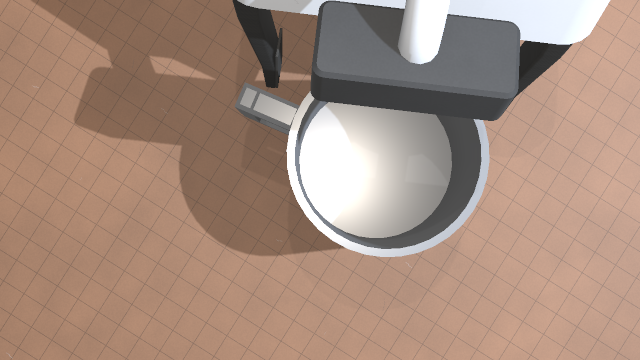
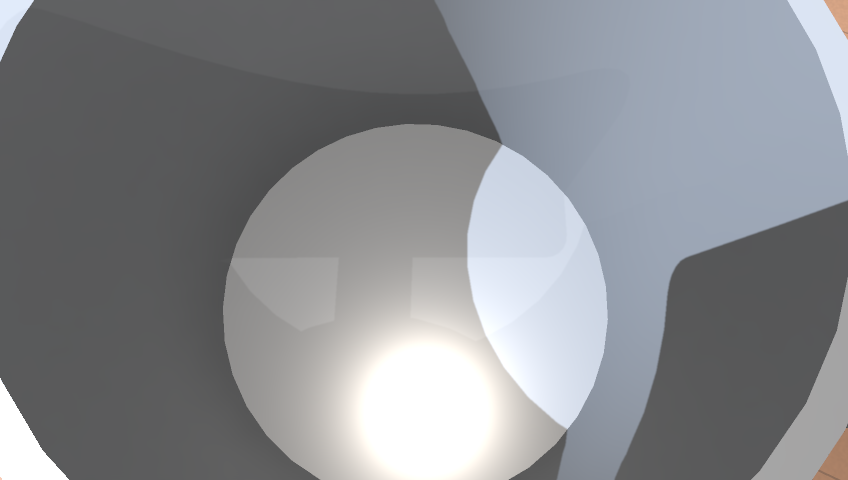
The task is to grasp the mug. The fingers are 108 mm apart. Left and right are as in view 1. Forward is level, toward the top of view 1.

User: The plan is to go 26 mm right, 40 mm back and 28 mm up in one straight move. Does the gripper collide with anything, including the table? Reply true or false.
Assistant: true
